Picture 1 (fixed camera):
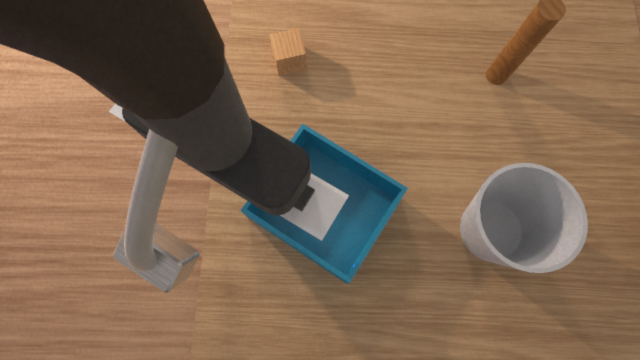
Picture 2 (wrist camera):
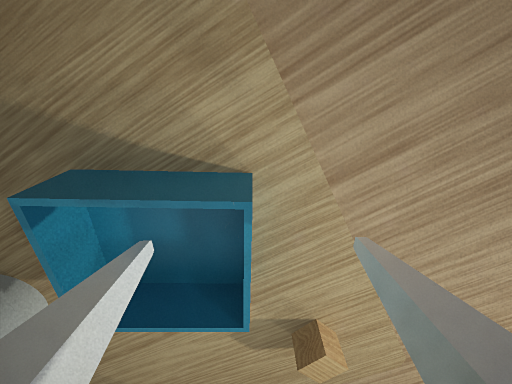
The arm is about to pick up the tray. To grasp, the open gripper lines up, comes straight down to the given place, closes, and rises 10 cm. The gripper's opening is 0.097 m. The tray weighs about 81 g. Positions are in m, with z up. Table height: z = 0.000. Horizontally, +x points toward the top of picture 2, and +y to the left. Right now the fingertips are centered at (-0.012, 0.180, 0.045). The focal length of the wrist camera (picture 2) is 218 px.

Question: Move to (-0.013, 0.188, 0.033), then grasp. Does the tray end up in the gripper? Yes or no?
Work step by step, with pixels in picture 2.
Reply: Open fingertips: (147, 232) and (329, 229)
Their height above the table: 0.033 m
Way in: clear.
The fingers overlap it by 0.006 m from their tips.
Width at the pads: 0.003 m
Once gripped, the pads press on it head-on.
Weight: about 81 g
Center of mass: (166, 247), 0.061 m horizontally from the middle of where it's gripped
The pads can hold that.
Answer: Yes

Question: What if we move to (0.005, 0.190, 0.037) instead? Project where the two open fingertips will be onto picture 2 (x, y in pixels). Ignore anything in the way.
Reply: (130, 205) and (333, 202)

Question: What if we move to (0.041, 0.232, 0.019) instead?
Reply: (42, 123) and (245, 120)

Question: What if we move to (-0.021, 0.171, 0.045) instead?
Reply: (175, 259) and (369, 256)

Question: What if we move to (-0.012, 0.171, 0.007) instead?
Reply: (191, 206) and (343, 204)
